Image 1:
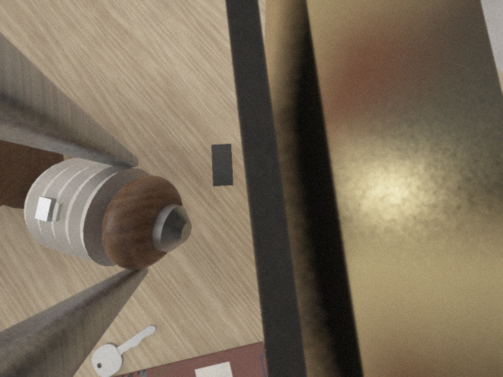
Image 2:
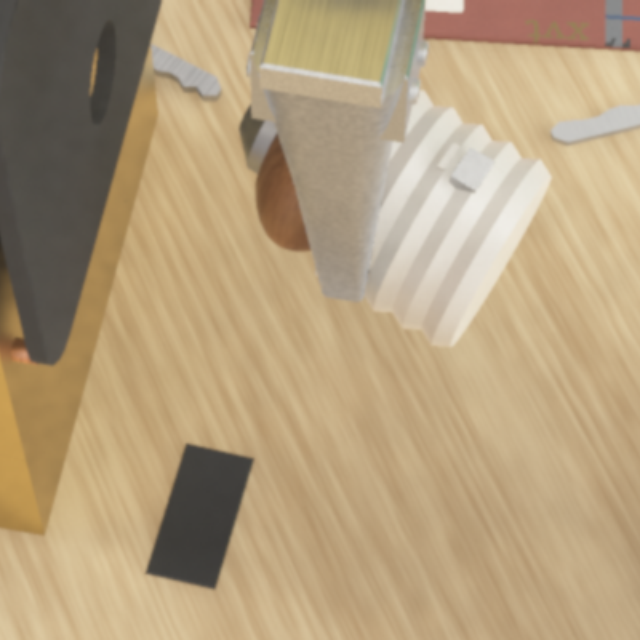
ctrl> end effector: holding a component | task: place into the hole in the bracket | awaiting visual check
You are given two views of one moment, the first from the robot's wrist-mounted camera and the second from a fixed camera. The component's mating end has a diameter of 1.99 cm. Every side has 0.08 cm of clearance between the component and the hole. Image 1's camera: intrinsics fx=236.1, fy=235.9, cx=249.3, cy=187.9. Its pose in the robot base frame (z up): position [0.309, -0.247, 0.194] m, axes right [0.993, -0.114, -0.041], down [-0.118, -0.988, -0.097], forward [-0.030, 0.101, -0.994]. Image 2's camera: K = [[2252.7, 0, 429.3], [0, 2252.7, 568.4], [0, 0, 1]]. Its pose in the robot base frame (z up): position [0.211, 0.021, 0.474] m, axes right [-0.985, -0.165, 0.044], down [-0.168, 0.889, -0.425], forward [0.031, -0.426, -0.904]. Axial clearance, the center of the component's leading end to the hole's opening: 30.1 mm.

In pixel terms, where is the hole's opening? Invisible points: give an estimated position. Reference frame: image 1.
(258, 224)
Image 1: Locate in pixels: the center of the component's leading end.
(186, 231)
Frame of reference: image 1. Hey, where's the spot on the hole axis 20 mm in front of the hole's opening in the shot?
(208, 230)
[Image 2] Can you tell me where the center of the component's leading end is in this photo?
(249, 112)
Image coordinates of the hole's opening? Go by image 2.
(103, 73)
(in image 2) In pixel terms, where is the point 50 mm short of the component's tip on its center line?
(459, 237)
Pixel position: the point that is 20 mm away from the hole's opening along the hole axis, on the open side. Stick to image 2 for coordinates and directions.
(200, 89)
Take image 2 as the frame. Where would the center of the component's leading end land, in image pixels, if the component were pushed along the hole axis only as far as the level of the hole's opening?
(105, 88)
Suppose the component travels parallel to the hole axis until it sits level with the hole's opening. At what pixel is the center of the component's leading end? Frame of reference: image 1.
(258, 223)
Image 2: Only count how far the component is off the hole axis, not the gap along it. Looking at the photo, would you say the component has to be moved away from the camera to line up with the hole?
No
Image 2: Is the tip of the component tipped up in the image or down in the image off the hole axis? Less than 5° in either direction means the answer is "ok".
Up
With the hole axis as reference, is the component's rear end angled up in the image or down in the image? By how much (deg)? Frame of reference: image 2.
Down, 21°
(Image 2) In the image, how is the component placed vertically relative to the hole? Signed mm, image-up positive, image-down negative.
-3 mm
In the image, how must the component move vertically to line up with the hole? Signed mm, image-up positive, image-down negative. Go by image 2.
+3 mm
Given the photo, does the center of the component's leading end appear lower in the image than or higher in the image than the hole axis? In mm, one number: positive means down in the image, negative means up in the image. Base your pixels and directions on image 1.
0
